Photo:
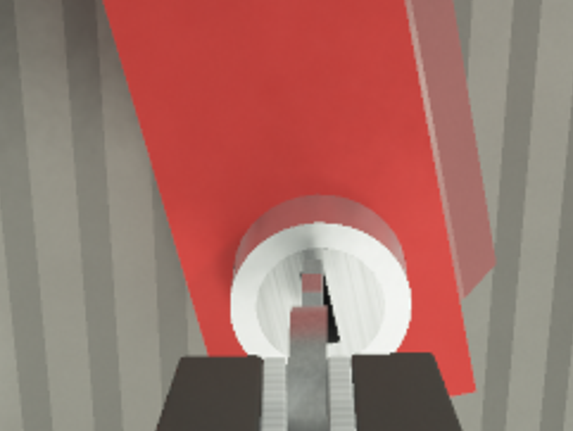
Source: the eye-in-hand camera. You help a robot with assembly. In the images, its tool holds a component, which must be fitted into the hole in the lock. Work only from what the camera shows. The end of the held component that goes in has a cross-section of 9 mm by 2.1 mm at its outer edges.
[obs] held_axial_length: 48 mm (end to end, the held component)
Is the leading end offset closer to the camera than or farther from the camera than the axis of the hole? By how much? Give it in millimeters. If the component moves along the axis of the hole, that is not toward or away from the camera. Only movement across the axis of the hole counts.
closer, 4.6 mm
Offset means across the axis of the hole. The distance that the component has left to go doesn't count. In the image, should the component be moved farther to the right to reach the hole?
Yes
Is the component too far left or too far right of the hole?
left
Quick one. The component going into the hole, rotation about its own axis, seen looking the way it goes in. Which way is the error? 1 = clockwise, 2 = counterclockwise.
1
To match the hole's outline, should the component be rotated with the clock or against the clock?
against
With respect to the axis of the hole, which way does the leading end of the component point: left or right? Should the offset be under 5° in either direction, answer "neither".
neither
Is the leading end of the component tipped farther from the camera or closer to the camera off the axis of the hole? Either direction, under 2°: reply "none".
none
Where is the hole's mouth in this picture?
[320, 307]
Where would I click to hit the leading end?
[313, 275]
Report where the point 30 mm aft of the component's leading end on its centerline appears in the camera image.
[310, 403]
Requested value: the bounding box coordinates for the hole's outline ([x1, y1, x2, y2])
[299, 268, 340, 346]
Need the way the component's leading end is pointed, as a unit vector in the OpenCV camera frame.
[0.00, -0.48, 0.88]
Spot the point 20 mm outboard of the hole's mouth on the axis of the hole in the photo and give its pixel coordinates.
[322, 392]
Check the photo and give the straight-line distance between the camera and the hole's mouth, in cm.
14.9 cm
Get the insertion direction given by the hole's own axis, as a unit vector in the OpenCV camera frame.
[-0.02, -0.49, 0.87]
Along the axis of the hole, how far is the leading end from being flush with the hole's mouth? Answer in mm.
1.1 mm
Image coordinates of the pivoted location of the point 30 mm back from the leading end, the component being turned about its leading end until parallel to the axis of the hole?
[315, 408]
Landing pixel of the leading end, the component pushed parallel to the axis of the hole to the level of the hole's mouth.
[313, 271]
